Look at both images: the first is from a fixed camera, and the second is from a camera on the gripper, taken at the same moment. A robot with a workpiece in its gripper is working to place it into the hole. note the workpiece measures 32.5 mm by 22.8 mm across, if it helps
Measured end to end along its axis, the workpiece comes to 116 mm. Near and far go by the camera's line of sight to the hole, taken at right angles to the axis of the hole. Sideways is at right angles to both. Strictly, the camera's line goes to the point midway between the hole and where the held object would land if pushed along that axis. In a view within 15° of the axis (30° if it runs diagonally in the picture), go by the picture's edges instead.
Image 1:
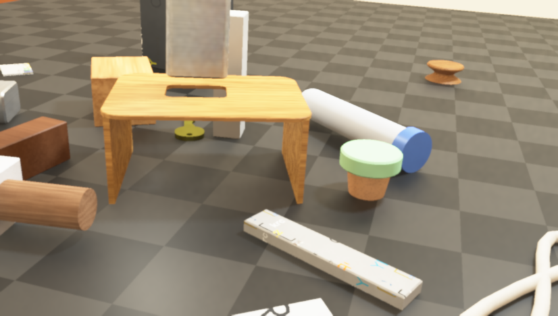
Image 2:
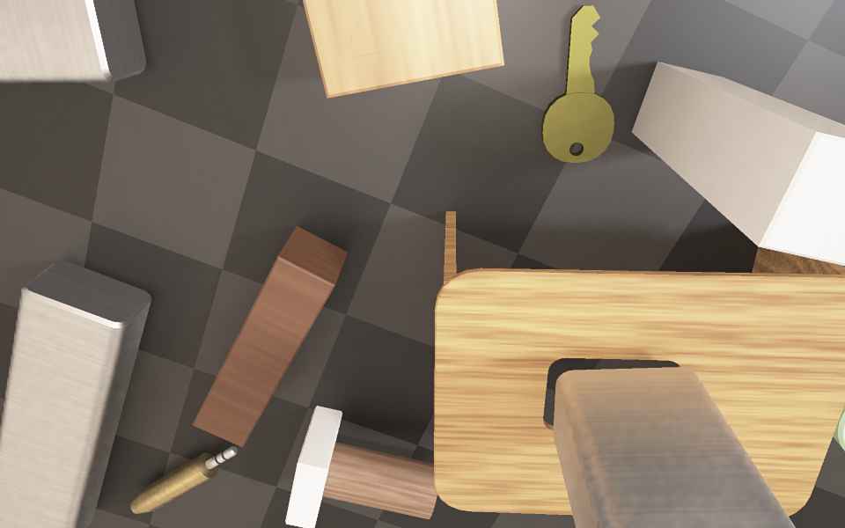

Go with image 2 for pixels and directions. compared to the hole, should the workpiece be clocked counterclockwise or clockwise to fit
clockwise
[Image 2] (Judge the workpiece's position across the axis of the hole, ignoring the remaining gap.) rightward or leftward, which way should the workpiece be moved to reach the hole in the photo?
leftward
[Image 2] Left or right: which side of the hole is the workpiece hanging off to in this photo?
right
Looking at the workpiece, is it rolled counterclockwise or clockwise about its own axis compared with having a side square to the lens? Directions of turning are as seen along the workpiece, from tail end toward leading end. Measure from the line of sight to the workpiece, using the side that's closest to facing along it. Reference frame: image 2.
clockwise
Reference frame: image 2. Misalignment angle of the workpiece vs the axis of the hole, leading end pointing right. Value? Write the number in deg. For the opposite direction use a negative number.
-1
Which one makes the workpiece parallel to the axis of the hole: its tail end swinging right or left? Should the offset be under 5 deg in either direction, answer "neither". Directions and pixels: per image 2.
neither
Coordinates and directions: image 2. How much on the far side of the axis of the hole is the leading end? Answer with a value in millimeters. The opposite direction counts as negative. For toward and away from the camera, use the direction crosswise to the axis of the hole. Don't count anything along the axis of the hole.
-4.1
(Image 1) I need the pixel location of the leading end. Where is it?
[196, 73]
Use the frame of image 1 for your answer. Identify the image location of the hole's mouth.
[196, 91]
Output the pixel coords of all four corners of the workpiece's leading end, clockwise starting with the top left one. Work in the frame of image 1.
[169, 67], [222, 69], [225, 79], [168, 77]
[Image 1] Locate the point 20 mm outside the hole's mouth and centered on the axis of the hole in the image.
[196, 54]
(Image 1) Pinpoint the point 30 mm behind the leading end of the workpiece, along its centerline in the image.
[197, 17]
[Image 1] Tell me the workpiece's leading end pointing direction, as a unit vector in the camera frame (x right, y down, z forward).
[-0.08, 0.92, 0.39]
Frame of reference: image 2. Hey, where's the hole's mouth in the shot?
[610, 397]
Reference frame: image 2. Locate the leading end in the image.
[621, 404]
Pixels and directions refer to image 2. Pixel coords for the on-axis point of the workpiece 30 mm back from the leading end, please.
[663, 503]
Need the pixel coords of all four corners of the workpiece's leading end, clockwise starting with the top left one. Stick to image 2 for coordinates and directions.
[560, 371], [691, 367], [680, 436], [556, 439]
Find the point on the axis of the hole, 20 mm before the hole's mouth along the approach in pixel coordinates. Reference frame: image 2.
[631, 453]
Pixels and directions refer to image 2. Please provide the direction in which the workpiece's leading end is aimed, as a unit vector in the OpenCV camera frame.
[0.02, -0.43, 0.90]
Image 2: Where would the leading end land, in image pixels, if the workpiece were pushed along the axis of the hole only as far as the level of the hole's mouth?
[613, 382]
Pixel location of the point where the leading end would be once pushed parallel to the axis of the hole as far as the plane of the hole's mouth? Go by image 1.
[196, 88]
